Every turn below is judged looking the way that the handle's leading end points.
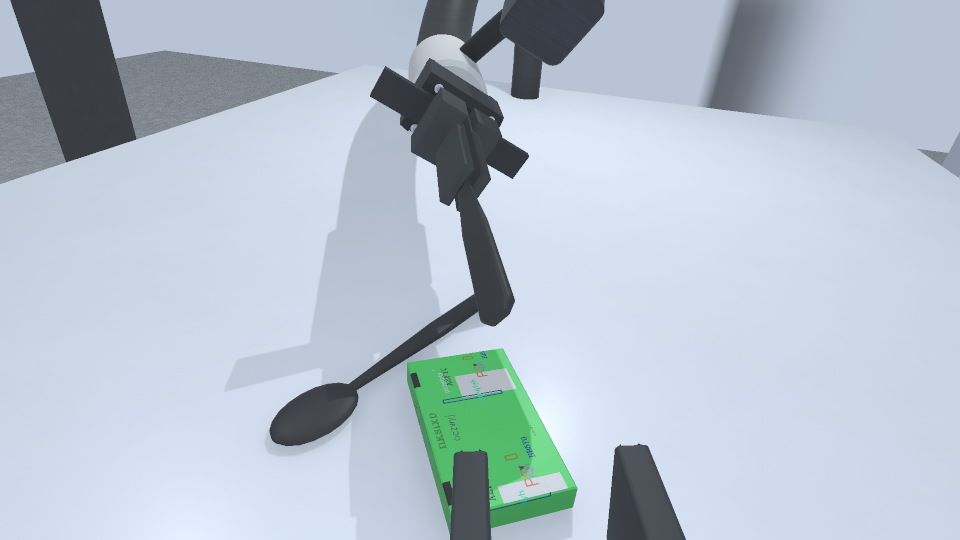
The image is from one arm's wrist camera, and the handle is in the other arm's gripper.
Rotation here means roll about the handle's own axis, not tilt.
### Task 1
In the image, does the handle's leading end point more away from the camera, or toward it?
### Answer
Toward
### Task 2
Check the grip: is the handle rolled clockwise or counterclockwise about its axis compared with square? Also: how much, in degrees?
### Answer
Counterclockwise, 15°
